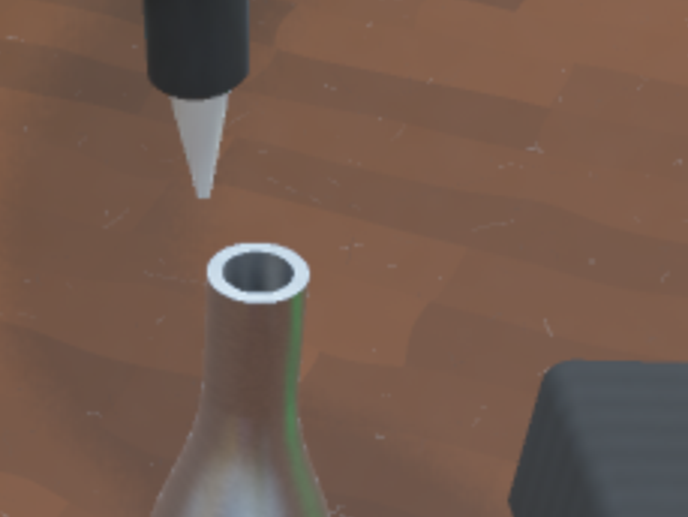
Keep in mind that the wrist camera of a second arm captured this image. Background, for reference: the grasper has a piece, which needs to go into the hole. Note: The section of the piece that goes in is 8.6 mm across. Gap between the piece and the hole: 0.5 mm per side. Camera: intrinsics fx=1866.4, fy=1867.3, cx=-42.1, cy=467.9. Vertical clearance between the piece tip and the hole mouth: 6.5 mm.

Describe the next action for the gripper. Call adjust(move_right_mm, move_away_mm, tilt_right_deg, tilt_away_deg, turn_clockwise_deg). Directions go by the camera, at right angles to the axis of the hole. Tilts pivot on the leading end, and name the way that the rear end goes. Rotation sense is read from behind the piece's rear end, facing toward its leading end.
adjust(7.8, -8.2, 4, 3, 0)
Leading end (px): (203, 195)
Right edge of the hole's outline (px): (294, 273)
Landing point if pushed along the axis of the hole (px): (202, 234)
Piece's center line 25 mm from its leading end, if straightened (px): (210, 29)
